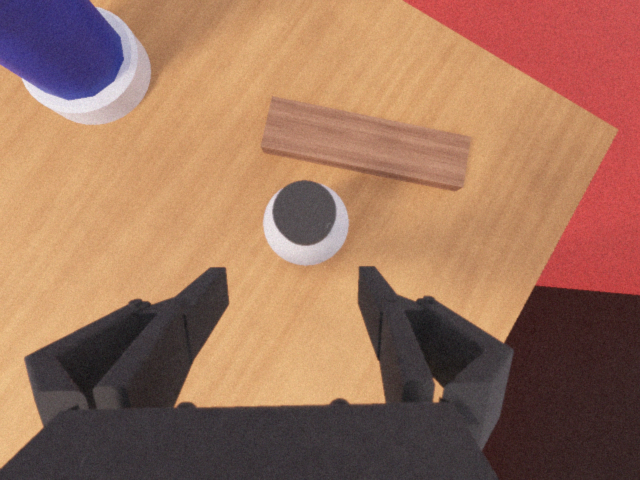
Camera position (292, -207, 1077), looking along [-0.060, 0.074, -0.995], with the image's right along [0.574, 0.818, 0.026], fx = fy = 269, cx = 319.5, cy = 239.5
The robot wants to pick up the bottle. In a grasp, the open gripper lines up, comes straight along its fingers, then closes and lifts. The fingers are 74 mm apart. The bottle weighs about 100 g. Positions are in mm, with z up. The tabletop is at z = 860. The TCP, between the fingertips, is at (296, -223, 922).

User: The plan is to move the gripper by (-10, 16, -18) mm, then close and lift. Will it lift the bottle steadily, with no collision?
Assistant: Yes

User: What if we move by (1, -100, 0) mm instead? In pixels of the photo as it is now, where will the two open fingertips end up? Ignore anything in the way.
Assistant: (73, 395) and (211, 392)

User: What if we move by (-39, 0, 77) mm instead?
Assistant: (69, 195) and (324, 194)

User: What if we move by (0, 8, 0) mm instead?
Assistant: (239, 278) and (369, 277)

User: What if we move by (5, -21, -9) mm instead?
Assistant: (207, 313) and (331, 311)

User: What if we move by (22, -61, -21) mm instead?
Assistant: (175, 368) and (294, 366)

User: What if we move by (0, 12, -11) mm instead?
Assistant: (249, 273) and (370, 272)

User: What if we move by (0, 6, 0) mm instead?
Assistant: (236, 280) and (366, 279)
